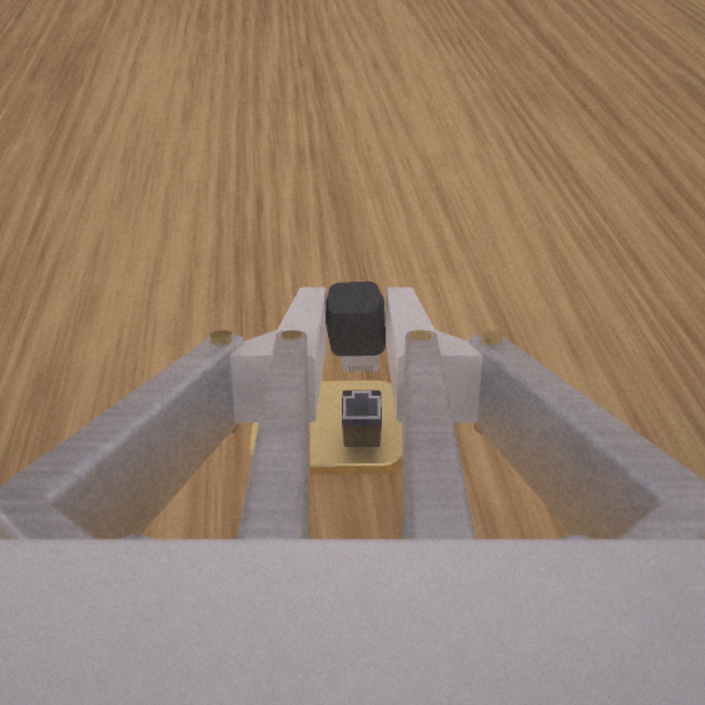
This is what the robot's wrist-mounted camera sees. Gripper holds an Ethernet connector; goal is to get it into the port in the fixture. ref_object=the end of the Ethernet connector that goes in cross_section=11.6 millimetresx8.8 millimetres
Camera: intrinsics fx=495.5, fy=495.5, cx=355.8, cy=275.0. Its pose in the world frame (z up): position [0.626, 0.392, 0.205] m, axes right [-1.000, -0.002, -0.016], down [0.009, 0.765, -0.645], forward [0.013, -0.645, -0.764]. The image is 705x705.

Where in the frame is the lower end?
(360, 363)
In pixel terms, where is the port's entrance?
(361, 407)
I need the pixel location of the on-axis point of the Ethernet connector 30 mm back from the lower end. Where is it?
(355, 309)
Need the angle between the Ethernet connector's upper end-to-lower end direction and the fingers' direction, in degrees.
57.4°
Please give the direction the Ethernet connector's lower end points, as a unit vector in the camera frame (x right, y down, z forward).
[0.06, 0.65, 0.76]
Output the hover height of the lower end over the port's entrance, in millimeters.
28.4 mm
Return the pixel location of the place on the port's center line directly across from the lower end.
(361, 369)
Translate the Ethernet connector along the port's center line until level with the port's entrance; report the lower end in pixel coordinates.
(361, 401)
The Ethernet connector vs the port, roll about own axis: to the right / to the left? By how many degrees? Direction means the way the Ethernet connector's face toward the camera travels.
0.0°
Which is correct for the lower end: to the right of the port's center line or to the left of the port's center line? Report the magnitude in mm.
0.0 mm
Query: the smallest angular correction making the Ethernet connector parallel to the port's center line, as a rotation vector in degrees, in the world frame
[0, -3, 0]
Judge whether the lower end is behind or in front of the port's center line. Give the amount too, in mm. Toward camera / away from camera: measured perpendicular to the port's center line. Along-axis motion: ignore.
behind, 2.3 mm
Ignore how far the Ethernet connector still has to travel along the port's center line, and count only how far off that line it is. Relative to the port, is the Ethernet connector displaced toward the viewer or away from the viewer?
Away from the viewer
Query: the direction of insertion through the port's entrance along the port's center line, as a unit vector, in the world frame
[0.00, 0.00, -1.00]
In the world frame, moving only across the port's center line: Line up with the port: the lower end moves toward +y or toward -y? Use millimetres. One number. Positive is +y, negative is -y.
2.3
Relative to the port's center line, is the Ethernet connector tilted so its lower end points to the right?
yes
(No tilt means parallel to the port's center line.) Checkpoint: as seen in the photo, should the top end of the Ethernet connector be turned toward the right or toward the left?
right
